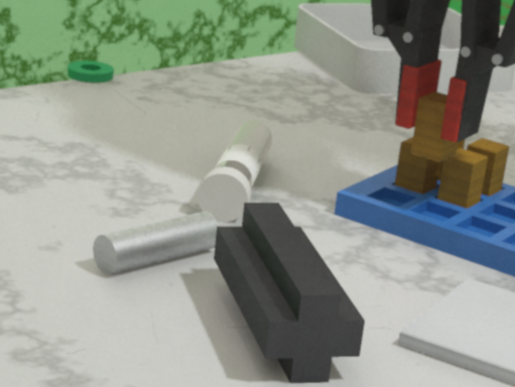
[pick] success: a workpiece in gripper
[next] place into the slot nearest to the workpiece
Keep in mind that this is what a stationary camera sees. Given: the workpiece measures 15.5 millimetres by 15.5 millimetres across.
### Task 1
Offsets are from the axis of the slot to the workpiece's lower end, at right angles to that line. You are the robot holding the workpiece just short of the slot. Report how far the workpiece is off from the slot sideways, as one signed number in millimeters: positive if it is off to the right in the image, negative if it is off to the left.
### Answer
-5 mm
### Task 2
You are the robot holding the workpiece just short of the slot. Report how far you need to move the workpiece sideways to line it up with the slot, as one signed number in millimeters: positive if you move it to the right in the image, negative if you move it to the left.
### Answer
+5 mm
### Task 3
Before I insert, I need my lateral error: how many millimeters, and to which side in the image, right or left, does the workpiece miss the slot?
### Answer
5 mm, left
